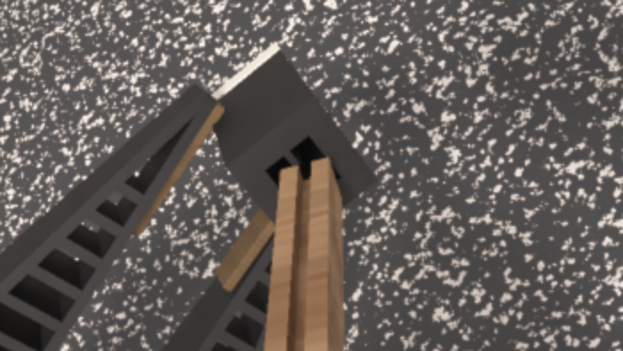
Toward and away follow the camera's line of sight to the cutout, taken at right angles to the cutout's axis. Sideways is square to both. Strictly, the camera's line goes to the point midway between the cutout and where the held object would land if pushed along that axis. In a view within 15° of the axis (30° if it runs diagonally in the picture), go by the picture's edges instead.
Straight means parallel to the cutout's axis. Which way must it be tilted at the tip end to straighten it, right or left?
left
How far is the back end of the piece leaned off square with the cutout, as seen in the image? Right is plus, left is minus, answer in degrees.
-14°
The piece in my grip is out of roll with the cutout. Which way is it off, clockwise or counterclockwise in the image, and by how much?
Clockwise, by 20°.
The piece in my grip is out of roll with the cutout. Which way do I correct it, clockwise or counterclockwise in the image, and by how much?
Counterclockwise, by 20°.
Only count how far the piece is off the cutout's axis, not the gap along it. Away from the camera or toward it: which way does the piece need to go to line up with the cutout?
toward
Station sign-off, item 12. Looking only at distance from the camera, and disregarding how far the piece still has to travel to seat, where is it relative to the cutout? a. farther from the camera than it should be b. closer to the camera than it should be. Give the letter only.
a
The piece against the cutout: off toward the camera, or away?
away
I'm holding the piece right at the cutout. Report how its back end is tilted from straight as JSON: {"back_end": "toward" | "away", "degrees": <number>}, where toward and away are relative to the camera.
{"back_end": "away", "degrees": 2}
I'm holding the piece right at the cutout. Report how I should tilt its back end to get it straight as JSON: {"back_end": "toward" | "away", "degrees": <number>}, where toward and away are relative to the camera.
{"back_end": "toward", "degrees": 2}
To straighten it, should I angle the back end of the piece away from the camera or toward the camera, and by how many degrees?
Toward the camera, 2 degrees
